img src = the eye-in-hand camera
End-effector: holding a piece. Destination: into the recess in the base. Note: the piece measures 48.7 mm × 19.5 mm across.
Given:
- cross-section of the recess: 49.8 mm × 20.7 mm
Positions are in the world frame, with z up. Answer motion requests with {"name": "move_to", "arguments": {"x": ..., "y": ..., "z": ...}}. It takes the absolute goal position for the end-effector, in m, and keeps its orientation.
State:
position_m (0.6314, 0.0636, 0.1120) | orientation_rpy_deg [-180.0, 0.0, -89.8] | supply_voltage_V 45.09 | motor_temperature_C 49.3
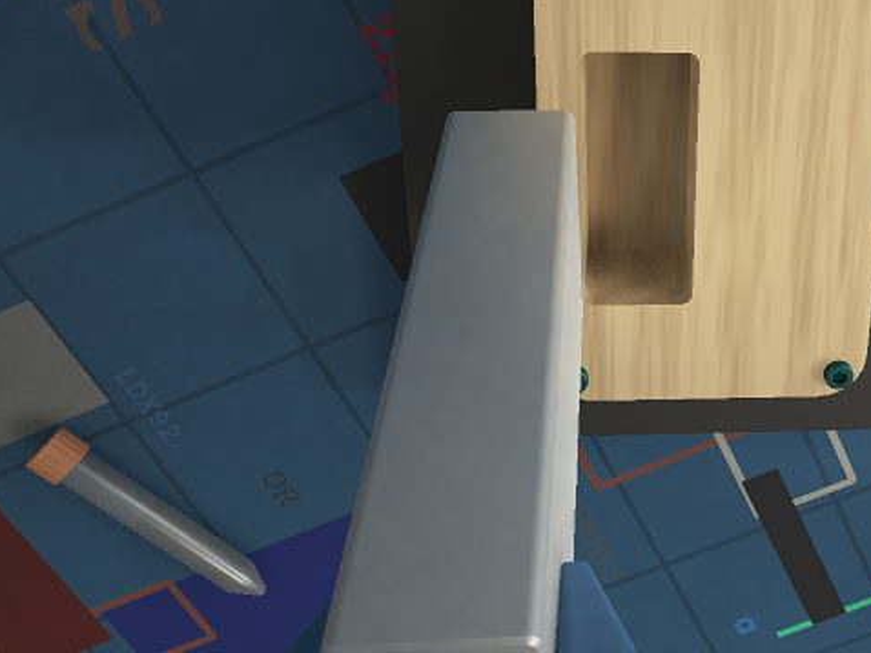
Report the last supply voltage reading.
45.09 V
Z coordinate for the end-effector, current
0.1120 m
